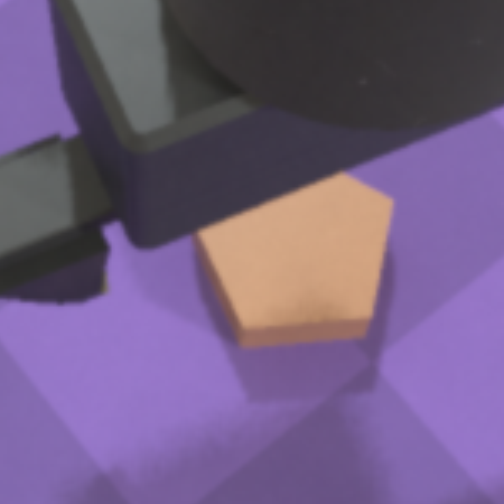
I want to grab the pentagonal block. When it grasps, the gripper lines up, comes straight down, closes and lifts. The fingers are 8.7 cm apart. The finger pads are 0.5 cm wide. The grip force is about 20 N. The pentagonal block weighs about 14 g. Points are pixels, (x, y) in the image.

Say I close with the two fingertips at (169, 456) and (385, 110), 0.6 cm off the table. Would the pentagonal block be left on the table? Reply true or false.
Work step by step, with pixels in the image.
Way in: clear.
The fingers overlap it by 0.8 cm from their tips.
Width at the pads: 3.8 cm
Once gripped, the pads press on it head-on.
Weight: about 14 g
Center of mass: (294, 251), 0.2 cm horizontally from the middle of where it's gripped
The pads can hold that.
Answer: false
